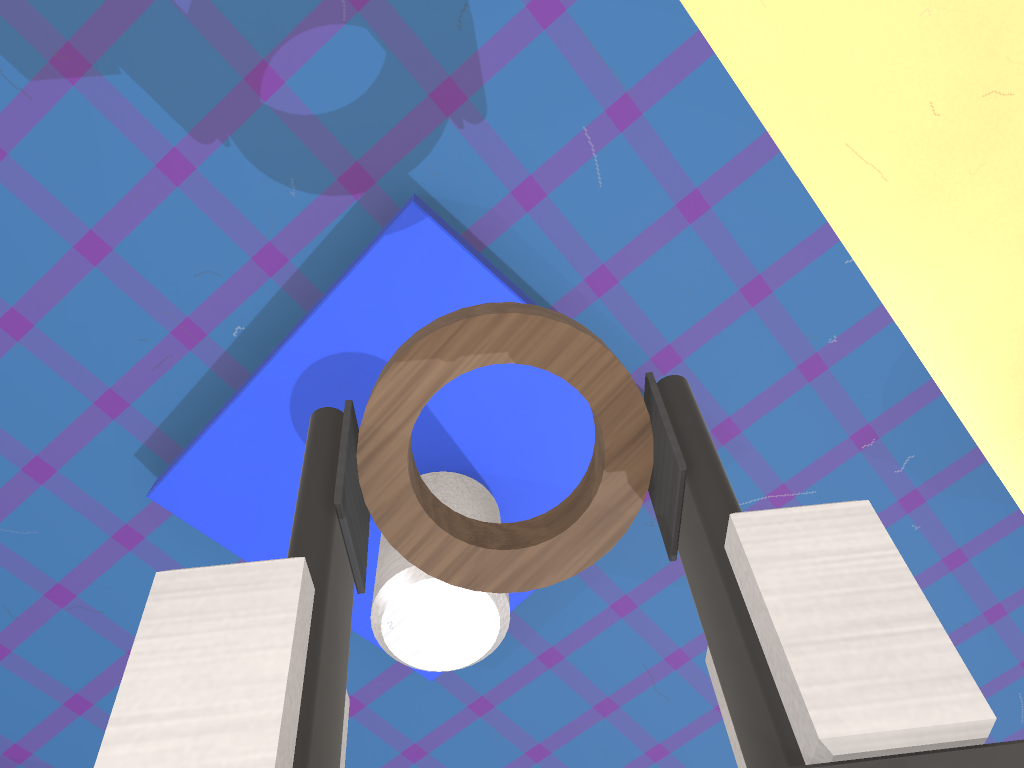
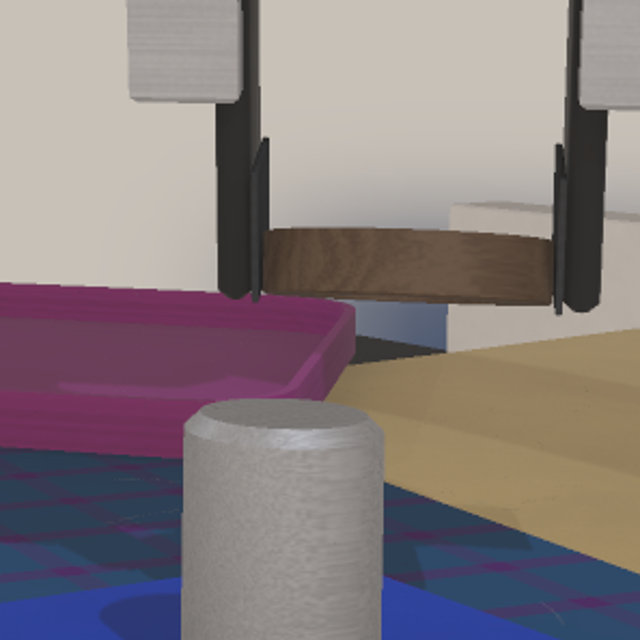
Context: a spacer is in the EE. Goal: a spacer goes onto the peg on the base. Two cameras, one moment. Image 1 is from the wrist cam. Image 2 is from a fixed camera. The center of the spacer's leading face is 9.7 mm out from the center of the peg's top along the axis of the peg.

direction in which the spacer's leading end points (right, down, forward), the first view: [-0.08, -0.26, 0.96]
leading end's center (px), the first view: (503, 438)
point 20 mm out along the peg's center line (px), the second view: (286, 255)
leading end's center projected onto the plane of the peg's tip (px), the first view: (500, 410)
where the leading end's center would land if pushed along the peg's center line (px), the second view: (404, 366)
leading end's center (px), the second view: (405, 299)
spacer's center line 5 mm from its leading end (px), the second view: (406, 264)
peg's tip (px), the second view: (283, 413)
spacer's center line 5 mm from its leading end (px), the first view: (505, 450)
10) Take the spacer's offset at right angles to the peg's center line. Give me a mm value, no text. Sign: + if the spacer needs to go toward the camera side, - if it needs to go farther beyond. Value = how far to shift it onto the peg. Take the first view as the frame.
-42
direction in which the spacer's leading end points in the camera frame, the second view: [-0.05, 0.99, -0.09]
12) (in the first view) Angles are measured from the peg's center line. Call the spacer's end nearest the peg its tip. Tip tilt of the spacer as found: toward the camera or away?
As found, the tip is tilted 9° away from the camera.
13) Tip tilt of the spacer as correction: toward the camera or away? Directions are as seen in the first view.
As correction, the tip should be tilted 9° toward the camera.
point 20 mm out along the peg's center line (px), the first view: (440, 711)
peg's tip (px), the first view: (440, 625)
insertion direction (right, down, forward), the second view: [-0.01, 1.00, 0.06]
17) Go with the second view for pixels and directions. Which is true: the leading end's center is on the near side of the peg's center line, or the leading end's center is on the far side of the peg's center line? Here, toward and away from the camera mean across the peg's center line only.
far side
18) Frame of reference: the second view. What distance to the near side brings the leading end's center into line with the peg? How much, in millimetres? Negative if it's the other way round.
41
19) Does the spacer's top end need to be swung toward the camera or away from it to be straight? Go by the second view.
The top end needs to be swung toward the camera.
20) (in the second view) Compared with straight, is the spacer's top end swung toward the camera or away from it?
The top end is swung away from the camera.
